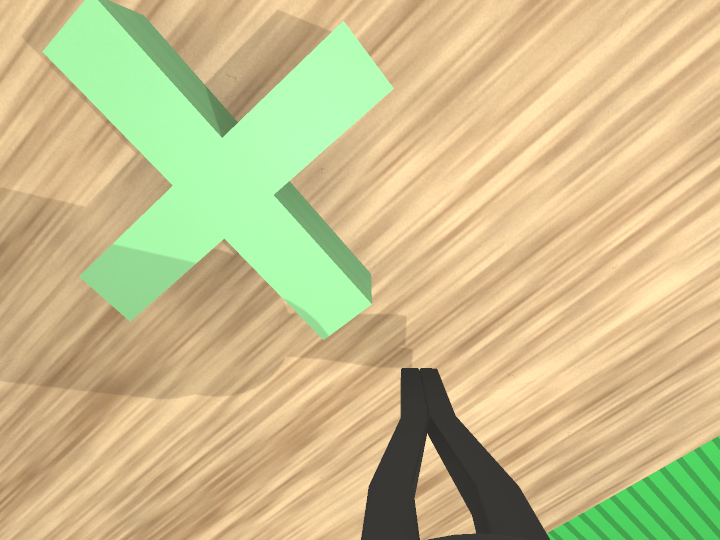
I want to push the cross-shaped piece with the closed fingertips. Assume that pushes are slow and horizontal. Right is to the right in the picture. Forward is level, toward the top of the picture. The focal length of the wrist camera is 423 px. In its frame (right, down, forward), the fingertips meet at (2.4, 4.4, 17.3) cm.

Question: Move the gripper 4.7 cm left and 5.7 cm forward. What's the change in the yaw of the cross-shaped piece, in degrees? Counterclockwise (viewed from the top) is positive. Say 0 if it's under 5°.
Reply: 0
